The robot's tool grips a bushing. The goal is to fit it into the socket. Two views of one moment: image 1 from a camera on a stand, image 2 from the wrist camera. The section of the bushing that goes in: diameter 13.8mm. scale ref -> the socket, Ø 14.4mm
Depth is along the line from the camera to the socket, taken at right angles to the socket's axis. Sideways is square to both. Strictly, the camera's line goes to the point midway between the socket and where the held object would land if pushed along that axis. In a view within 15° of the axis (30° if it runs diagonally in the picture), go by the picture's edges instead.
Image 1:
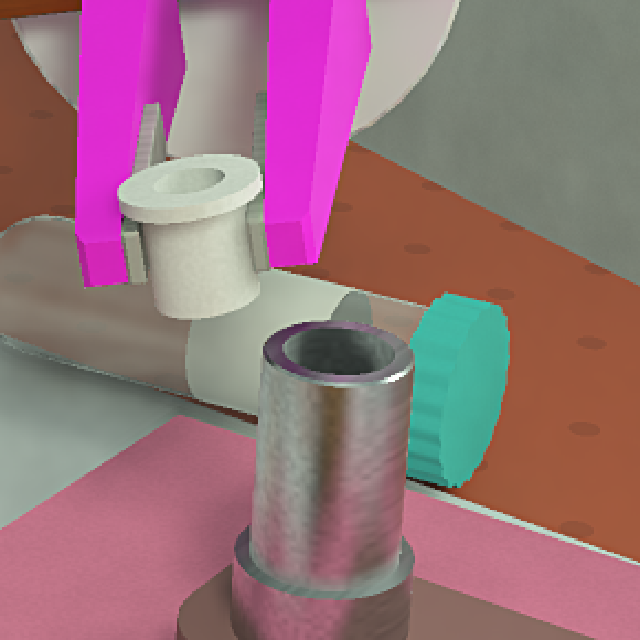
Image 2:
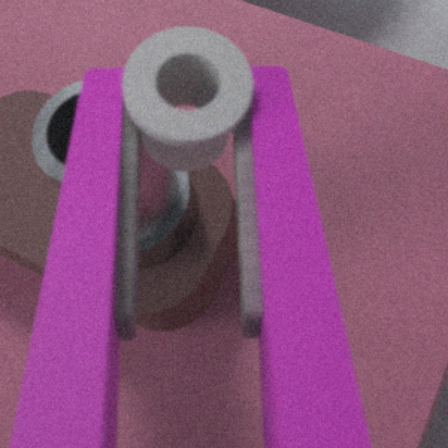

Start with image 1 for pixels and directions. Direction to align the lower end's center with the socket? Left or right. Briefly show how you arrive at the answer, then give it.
Lower end at [208, 296], socket at [339, 350]
Gap along the axis ≈ 4.3 mm
Pushed straight in, it lands at [206, 327]
Its miss has a component of 133.8 px left
Scale that way ≈ 7.73 px/mm
Offset = 133.8 / 7.73 = 17.3 mm
Final answer: right

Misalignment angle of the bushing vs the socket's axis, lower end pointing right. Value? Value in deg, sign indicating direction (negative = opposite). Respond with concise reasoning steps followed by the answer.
Lower end at [208, 296]
10 mm back along its center line: [196, 224]
If it were straight, that would be at [212, 224]
The difference has a component of 16.5 px left
At about 7.75 px/mm, that's 16.5 / 7.75 = 2.1 mm
Its top leans asin(2.1 / 10) = 12° that way, so its lower end points right
Final answer: 12

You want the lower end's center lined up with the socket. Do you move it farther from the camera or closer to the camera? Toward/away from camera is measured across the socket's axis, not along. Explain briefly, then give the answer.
Image 1: lower end at [208, 296], socket at [339, 350]
Image 2: lower end at [185, 131], socket at [87, 128]
Let g be the gap along the axis, d the offset away from image 1's camera, and s the offset to the right in image 1
s ≈ -17.3 mm
In image 1 it looks 5.7 mm out along the axis: 0.91 g + 0.41 d + 0.01 s = 5.7
In image 2 it looks -8.8 mm out along the axis: 0.52 g - 0.74 d + 0.43 s = -8.8
Solving: g = 4.3 mm, d = 4.8 mm
Final answer: closer
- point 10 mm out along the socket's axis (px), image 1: [344, 278]
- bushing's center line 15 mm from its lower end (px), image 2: [187, 84]
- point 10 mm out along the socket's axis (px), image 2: [69, 100]
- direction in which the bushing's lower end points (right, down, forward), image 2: [-0.04, 0.55, 0.83]
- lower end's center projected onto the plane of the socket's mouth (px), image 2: [190, 143]
